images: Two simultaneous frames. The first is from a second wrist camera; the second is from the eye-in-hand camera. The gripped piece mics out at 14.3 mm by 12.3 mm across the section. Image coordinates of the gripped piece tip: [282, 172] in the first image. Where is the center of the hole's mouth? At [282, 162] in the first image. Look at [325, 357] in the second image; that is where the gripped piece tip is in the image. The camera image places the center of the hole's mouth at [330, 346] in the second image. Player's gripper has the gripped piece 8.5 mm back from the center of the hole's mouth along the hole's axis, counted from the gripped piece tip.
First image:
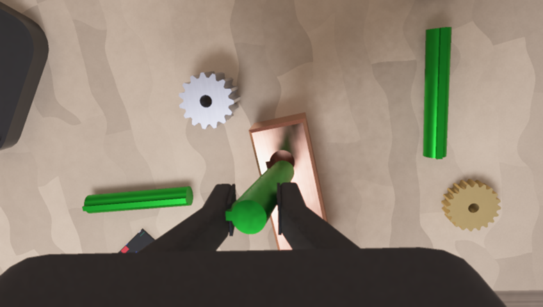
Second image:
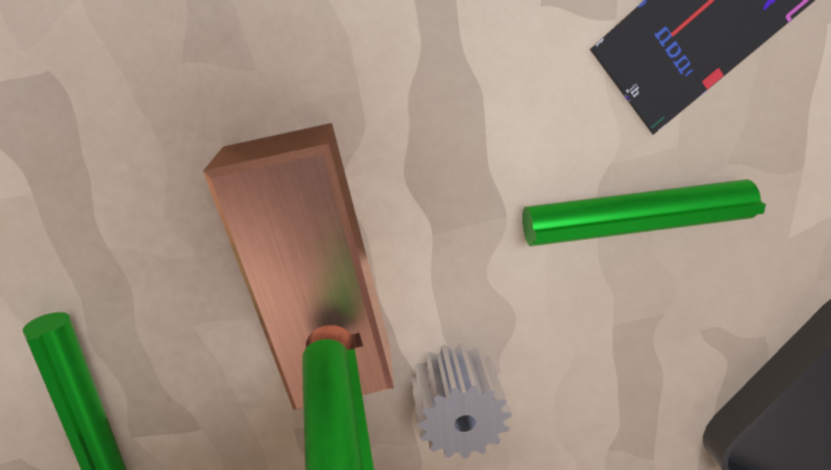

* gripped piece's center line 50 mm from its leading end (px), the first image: [261, 200]
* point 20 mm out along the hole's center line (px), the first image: [279, 174]
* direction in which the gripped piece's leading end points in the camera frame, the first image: [0.21, -0.17, 0.96]
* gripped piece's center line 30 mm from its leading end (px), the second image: [332, 449]
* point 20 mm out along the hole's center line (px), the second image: [327, 394]
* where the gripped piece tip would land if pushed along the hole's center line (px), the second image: [326, 338]
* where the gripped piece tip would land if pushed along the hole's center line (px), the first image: [283, 167]

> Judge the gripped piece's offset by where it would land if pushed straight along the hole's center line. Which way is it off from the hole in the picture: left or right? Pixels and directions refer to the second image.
Left

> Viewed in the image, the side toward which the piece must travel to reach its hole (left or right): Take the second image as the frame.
Right

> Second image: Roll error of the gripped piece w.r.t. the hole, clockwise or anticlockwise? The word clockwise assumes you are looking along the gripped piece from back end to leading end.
clockwise

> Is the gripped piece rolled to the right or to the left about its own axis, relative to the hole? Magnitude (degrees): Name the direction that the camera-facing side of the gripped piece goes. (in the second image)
right, 11°

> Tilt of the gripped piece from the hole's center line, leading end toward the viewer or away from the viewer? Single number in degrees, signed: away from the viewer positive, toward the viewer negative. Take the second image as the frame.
-4

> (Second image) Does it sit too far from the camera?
No.

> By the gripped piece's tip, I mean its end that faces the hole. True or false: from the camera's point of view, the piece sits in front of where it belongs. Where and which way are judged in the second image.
True
